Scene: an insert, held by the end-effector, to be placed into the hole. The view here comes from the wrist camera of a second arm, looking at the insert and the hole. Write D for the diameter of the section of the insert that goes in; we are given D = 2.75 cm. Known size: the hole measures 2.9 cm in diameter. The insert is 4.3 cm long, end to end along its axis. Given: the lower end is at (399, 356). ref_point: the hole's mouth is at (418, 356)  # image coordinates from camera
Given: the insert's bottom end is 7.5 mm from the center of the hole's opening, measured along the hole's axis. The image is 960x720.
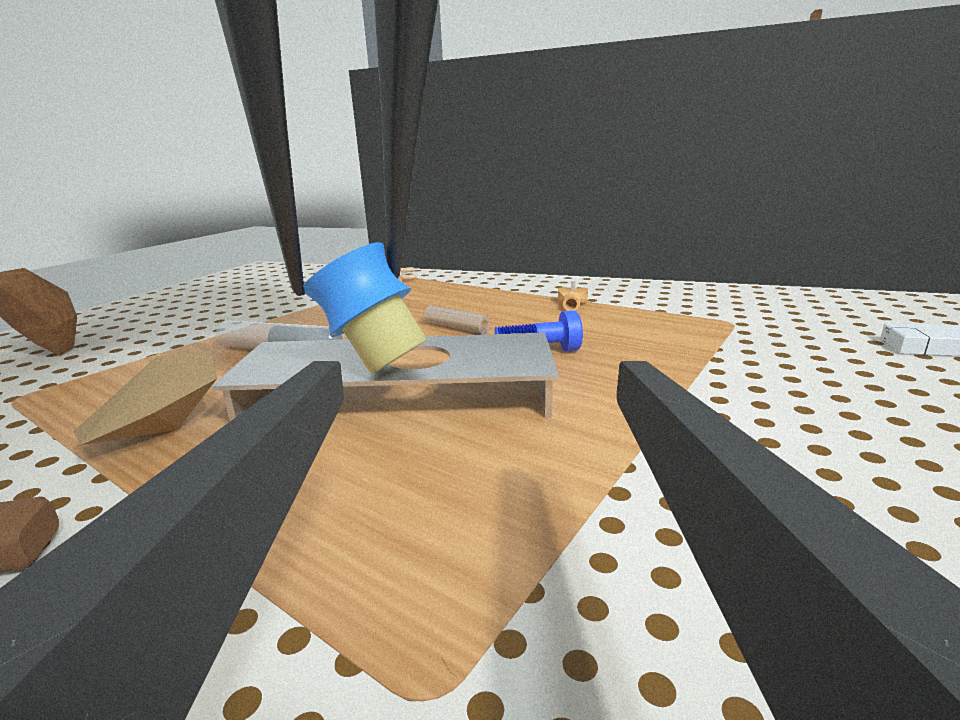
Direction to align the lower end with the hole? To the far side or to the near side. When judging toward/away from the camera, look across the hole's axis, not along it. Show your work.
Lower end at (399, 356), hole at (418, 356)
Gap along the axis ≈ 7.5 mm
Pushed straight in, it lands at (400, 373)
Its miss has a component of 14.8 px to the near side
Scale that way ≈ 0.85 px/mm
Offset = 14.8 / 0.85 = 17.4 mm
Answer: Far side
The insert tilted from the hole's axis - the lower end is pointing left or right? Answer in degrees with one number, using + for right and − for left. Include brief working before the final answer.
Lower end at (399, 356)
30 mm back along its center line: (360, 295)
If it were straight, that would be at (391, 286)
The difference has a component of 33.5 px left
At about 2.5 px/mm, that's 33.5 / 2.5 = 13.4 mm
Its top leans asin(13.4 / 30) = 27° that way, so its lower end points right
Answer: +27
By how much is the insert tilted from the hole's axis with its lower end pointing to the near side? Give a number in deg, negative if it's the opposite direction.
+22
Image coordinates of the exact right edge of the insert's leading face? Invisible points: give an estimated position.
(425, 340)
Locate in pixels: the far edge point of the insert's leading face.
(404, 354)
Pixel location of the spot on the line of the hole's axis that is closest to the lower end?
(417, 341)
